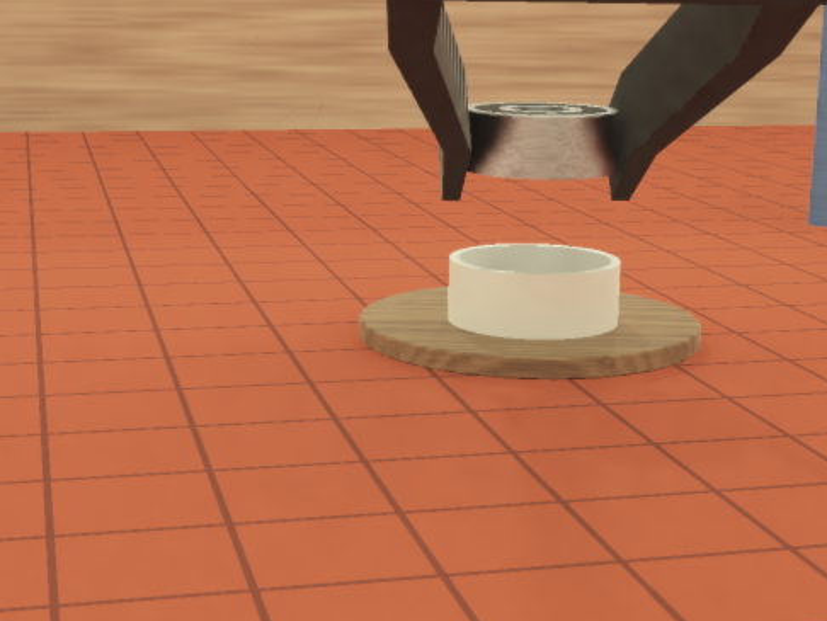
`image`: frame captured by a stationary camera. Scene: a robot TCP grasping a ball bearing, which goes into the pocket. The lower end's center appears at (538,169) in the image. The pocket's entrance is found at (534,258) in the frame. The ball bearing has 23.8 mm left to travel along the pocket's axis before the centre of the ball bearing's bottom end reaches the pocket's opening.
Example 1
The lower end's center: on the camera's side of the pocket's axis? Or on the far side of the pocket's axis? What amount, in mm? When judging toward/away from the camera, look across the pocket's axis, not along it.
Hard to tell from this view: probably between 10.0 mm to the camera's side and 1.0 mm to the far side. I'd look again from closer, or from another side.

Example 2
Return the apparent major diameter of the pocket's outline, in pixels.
153 px

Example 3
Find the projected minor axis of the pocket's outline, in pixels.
27 px

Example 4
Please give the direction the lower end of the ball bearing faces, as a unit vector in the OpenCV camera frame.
[-0.02, 0.98, 0.19]

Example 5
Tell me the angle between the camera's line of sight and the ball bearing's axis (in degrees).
82.9 deg

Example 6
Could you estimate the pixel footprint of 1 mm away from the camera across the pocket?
0.7

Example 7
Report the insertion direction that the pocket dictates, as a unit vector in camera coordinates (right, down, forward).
[-0.02, 0.98, 0.19]

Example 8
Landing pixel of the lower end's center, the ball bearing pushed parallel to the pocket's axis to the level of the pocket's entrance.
(536,261)

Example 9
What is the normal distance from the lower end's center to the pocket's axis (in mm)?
4.4 mm
